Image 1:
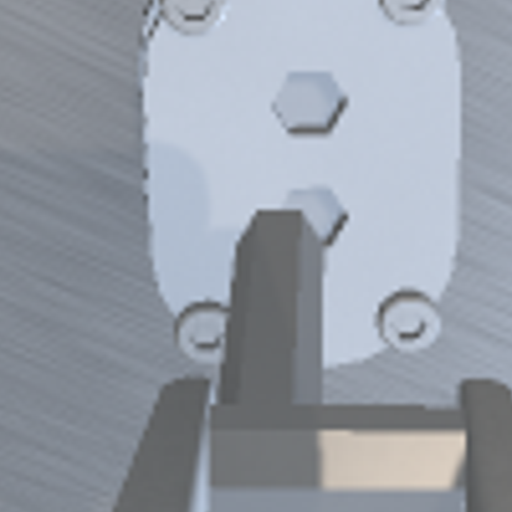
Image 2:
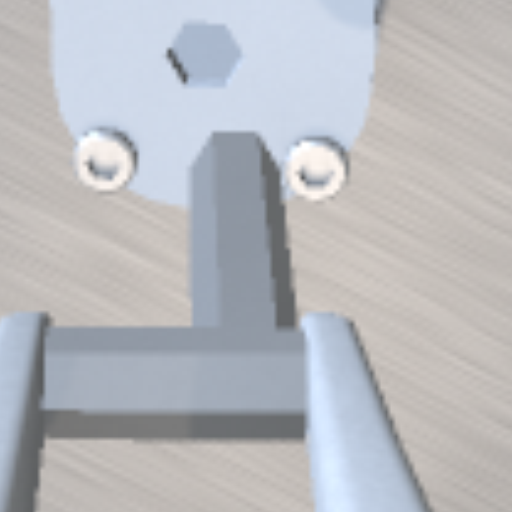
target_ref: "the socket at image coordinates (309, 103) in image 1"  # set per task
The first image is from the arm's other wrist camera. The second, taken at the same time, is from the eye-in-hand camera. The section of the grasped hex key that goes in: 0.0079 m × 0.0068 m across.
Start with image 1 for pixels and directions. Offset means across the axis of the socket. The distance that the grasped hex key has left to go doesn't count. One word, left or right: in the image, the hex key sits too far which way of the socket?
left
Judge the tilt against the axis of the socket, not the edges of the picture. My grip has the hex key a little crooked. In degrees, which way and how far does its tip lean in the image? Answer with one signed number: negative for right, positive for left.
-7°
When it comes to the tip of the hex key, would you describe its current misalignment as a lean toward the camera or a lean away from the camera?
Away
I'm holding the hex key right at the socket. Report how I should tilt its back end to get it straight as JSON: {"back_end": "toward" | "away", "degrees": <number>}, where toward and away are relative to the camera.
{"back_end": "away", "degrees": 2}
